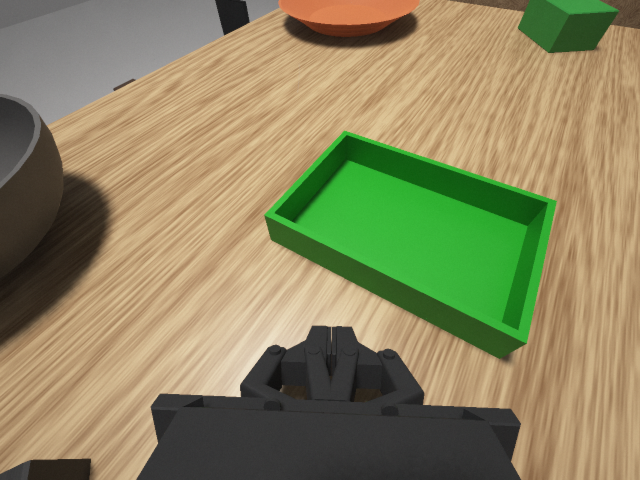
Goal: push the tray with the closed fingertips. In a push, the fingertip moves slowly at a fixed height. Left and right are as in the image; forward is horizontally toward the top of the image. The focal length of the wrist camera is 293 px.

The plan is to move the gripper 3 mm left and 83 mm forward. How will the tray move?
It slides, and turns clockwise by about 30° (seen from above).
